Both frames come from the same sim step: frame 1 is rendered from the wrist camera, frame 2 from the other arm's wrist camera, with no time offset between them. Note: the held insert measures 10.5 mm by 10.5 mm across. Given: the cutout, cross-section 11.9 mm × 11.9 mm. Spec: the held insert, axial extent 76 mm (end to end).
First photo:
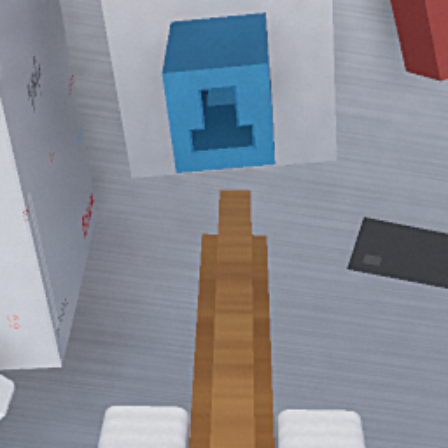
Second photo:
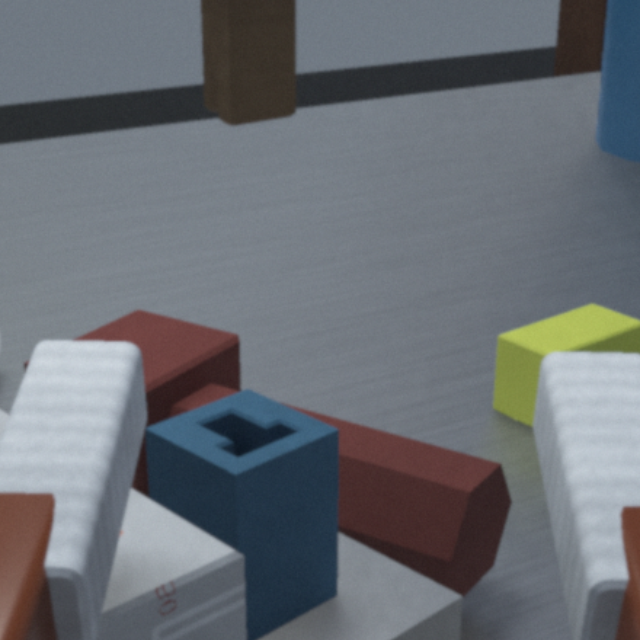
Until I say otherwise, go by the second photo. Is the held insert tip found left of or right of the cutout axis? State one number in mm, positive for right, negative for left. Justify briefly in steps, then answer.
Leading end at (241, 115), cutout at (242, 428)
Gap along the axis ≈ 44.8 mm
Pushed straight in, it lands at (249, 416)
Its miss has a component of 7.2 px right
Scale that way ≈ 6.79 px/mm
Offset = 7.2 / 6.79 = 1.1 mm
=> 1.1

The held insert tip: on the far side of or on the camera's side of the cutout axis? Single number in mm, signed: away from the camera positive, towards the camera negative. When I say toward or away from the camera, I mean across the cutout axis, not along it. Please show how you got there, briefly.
The second photo: leading end at (241, 115), cutout at (242, 428)
The first photo: leading end at (234, 218), cutout at (220, 120)
Let g be the gap along the axis, d the offset away from the second photo's camera, and s the offset to the right in the second photo
s ≈ 1.1 mm
In the second photo it looks 42.0 mm out along the axis: 0.9 g + 0.44 d = 42.0
In the first photo it looks 14.6 mm out along the axis: 0.39 g - 0.78 d + 0.49 s = 14.6
Solving: g = 44.6 mm, d = 4.3 mm
=> 4.3

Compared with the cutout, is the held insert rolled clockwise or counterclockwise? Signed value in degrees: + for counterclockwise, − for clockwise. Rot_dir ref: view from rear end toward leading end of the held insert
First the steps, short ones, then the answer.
Across its leading end, its midline runs from (212, 119) to (269, 110)
Matched to the cutout, that would run from (215, 120) to (266, 110)
So it's rolled about 7° clockwise
=> -7
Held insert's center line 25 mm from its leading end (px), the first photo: (233, 304)
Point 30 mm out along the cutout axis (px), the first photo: (216, 191)
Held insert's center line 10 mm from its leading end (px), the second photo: (239, 38)
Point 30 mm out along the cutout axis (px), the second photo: (236, 231)
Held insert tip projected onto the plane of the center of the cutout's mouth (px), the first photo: (237, 106)
